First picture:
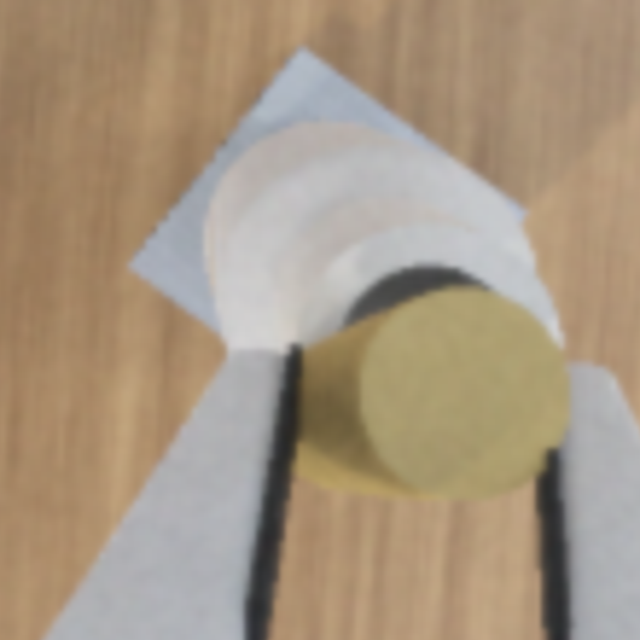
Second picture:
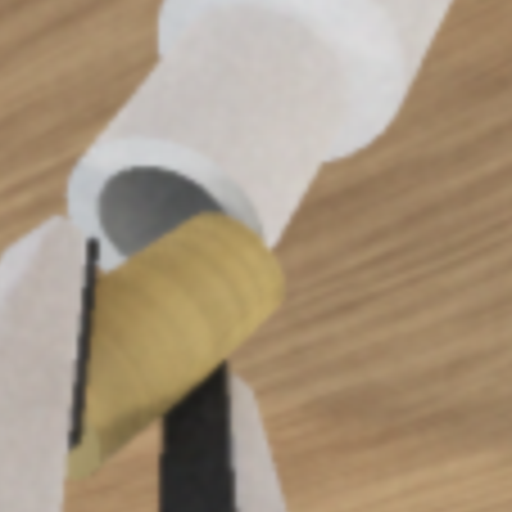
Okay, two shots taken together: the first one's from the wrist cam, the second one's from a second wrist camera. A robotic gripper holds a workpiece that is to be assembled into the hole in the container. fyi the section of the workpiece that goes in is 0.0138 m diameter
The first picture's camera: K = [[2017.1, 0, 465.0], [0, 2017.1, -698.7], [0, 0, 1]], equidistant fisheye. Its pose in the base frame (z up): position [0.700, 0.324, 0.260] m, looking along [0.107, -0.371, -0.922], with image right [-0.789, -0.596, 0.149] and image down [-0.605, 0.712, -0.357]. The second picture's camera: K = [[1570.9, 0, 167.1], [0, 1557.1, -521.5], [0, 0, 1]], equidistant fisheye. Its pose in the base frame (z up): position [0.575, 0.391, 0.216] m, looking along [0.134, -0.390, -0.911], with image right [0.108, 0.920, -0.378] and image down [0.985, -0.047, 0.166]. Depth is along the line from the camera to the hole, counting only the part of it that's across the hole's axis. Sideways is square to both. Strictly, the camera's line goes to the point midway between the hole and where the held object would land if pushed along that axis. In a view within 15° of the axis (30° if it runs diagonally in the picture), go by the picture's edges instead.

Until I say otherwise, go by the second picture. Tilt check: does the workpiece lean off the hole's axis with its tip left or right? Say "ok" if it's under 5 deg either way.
right

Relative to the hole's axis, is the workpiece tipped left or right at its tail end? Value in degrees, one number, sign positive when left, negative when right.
15

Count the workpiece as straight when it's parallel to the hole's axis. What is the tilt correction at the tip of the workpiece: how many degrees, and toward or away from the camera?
8° away from the camera

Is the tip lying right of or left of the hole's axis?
right

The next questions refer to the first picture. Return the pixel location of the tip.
x=346, y=413

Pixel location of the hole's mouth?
x=428, y=352

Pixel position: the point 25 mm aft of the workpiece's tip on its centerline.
x=454, y=396

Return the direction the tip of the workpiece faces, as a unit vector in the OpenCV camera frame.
[-0.34, 0.54, 0.77]

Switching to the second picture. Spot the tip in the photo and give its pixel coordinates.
x=232, y=265

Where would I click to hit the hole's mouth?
x=163, y=224

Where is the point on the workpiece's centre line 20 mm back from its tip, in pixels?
x=94, y=371

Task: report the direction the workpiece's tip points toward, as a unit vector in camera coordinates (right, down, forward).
[0.64, -0.15, 0.76]

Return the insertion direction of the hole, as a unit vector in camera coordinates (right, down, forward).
[0.38, -0.17, 0.91]

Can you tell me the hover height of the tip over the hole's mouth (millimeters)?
2 mm

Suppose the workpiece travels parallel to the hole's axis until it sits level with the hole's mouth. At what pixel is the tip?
x=239, y=254

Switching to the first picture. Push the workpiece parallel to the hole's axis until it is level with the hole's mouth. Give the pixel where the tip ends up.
x=343, y=409
